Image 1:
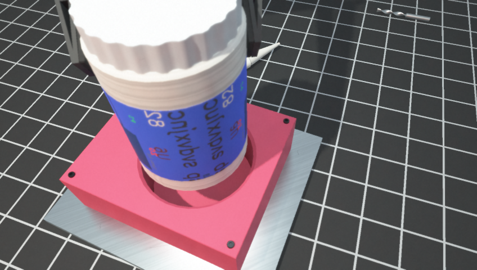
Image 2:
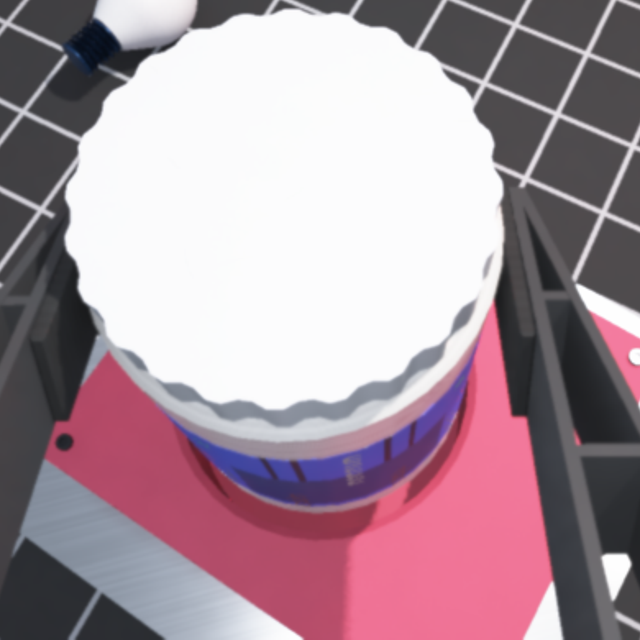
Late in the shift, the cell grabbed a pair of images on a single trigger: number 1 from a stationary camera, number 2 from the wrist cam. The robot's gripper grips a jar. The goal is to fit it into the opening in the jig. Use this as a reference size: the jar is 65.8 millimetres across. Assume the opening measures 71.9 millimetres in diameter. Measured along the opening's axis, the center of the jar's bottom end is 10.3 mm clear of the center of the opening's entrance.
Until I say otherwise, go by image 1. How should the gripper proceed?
It's lined up and straight, so guide it straight in.
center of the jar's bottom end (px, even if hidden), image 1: (193, 143)
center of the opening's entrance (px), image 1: (197, 152)
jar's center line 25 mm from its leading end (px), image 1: (187, 117)
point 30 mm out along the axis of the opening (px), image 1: (190, 124)
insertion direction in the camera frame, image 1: [0.03, 0.58, 0.81]
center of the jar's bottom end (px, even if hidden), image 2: (323, 367)
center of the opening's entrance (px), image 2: (323, 376)
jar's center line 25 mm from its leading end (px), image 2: (317, 337)
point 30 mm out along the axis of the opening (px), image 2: (315, 342)
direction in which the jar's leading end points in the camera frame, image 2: [0.01, 0.44, 0.90]
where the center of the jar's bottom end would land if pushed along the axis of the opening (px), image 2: (325, 377)
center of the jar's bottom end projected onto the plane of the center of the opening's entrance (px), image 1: (195, 152)

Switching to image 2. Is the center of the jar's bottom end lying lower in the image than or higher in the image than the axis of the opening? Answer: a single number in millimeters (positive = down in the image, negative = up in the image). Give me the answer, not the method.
+0.4
